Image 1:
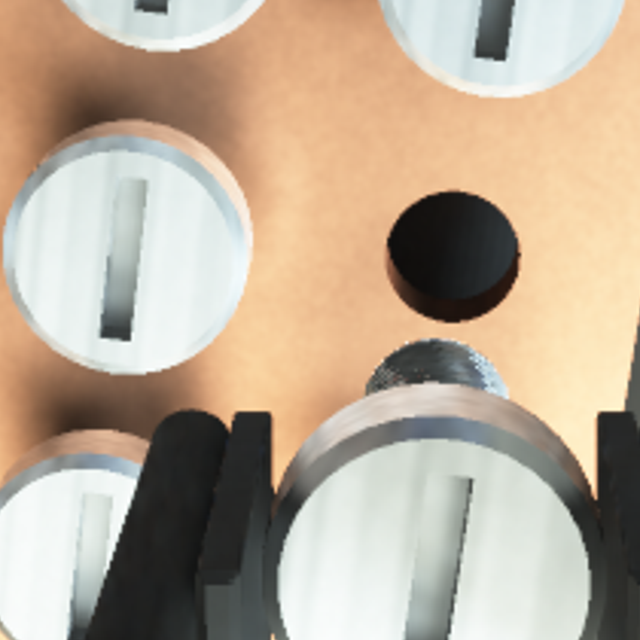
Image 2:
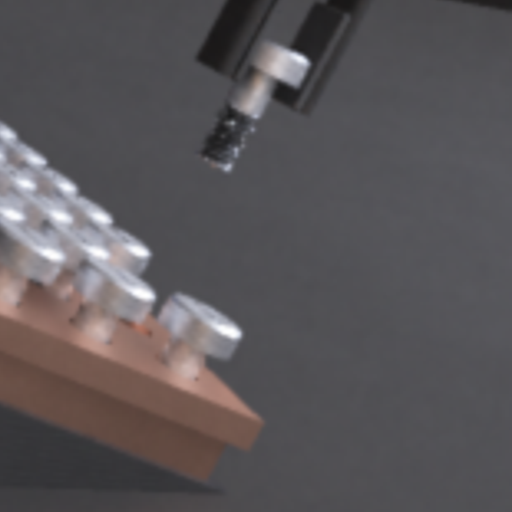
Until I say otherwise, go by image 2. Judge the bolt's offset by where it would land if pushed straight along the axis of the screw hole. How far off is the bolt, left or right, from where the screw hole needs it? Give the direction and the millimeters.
1.4 mm left

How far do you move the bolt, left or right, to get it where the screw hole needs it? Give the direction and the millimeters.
1.4 mm right
